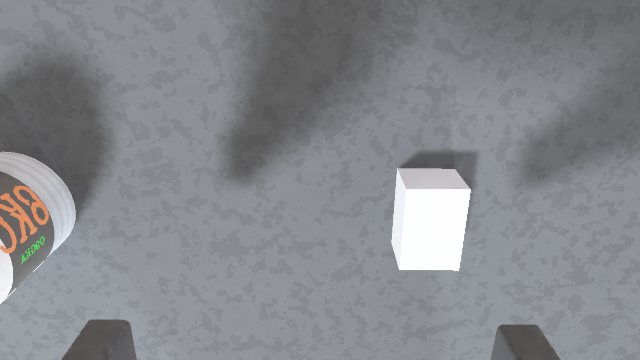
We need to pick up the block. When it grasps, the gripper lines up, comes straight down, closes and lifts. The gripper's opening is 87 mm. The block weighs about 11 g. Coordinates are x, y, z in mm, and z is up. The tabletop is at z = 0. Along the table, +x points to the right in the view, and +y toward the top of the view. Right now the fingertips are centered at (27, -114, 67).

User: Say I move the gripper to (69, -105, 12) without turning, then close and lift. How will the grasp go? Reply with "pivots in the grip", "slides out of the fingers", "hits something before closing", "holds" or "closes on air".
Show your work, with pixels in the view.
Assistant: Open fingertips: (312, 211) and (561, 214)
Their height above the table: 12 mm
Way in: clear.
The fingers overlap it by 7 mm from their tips.
Width at the pads: 20 mm
Once gripped, the pads press on it head-on.
Weight: about 11 g
Center of mass: (427, 218), 4 mm horizontally from the middle of where it's gripped
The pads can hold that.
Answer: holds

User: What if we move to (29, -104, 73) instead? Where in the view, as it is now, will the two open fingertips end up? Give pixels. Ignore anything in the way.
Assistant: (127, 328) and (513, 332)

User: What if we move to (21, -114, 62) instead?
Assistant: (122, 331) and (462, 335)
